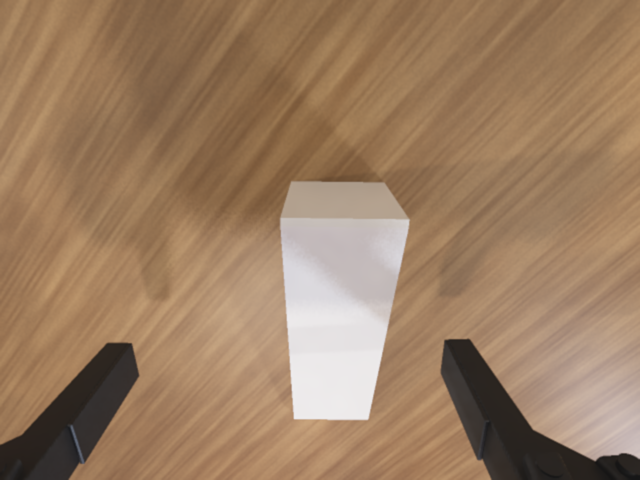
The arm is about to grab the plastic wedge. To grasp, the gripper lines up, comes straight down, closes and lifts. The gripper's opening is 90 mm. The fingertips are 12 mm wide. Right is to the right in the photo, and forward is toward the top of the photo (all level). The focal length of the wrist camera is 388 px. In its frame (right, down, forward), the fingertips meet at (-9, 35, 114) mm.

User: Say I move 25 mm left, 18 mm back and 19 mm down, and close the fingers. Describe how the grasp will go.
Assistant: A finger hits the plastic wedge on the way in.

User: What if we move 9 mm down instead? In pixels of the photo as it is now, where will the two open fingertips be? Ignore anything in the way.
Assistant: (148, 341) and (434, 338)
